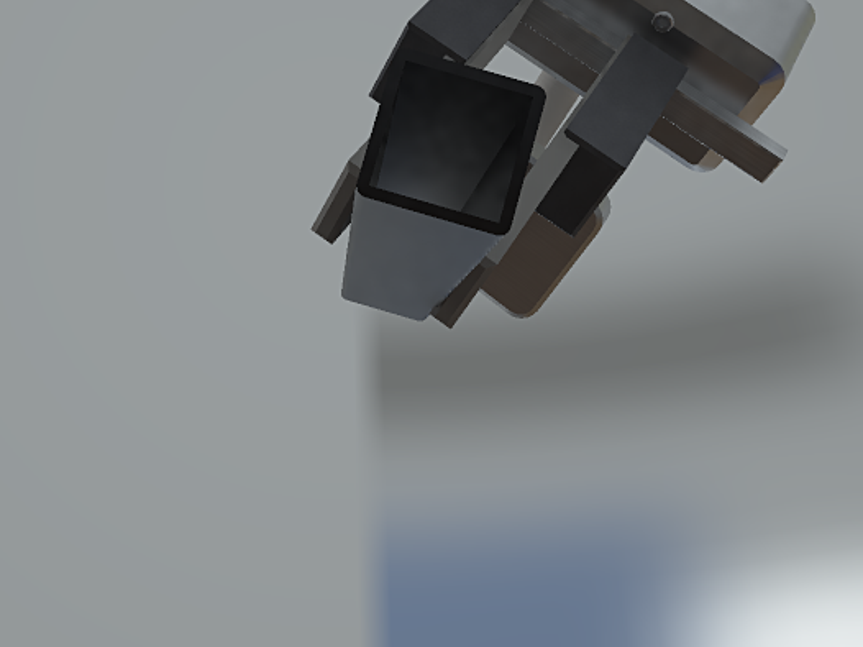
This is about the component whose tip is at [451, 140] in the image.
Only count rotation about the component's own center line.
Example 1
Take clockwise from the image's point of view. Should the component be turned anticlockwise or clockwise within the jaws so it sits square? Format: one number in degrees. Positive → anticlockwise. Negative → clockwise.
-19
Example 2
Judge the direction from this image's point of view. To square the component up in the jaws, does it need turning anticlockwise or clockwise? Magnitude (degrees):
19° clockwise
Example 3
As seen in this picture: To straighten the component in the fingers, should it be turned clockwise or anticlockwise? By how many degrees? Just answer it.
19° clockwise
